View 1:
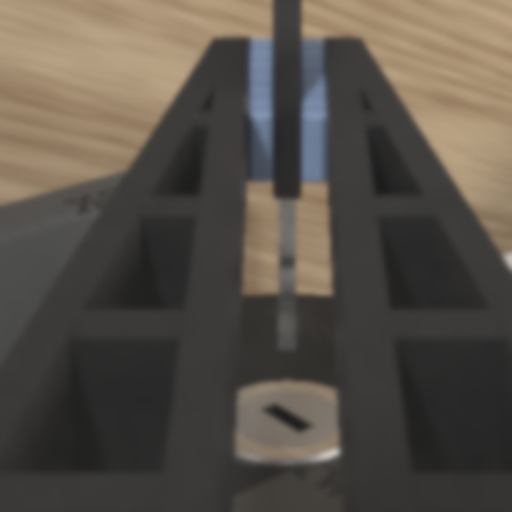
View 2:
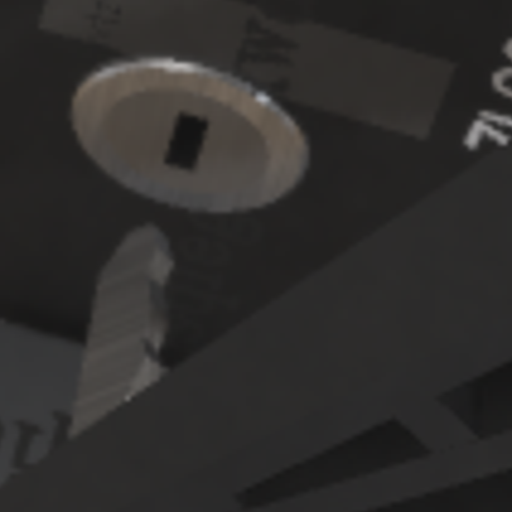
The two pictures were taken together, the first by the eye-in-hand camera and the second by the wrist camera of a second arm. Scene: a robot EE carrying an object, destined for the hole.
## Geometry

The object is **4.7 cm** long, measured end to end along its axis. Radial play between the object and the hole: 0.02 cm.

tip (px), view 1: [287, 344]
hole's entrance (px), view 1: [286, 418]
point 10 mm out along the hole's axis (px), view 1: [286, 334]
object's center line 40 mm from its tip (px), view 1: [287, 16]
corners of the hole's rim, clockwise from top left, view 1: [259, 409], [275, 403], [315, 426], [299, 433]
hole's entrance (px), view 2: [186, 141]
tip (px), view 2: [148, 234]
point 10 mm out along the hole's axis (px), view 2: [151, 250]
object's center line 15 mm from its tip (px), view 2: [119, 393]
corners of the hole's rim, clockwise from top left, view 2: [179, 110], [210, 119], [194, 171], [163, 162]
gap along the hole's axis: 8.4 mm
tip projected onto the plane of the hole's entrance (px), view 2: [177, 143]
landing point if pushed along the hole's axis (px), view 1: [287, 414]
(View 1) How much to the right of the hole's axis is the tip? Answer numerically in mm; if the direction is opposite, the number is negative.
0.1
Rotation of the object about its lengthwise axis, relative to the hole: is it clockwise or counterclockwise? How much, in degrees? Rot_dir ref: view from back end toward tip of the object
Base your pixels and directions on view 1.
clockwise, 41°
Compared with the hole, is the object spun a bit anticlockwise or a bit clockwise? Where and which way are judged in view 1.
clockwise
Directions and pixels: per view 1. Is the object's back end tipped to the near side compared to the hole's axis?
yes
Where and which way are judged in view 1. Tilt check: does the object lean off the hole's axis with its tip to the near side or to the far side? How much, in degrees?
far side, 9°
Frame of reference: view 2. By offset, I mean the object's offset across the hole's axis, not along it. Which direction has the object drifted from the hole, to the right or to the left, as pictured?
It has drifted to the left.
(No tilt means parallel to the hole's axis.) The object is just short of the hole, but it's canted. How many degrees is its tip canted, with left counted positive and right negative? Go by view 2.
+6°
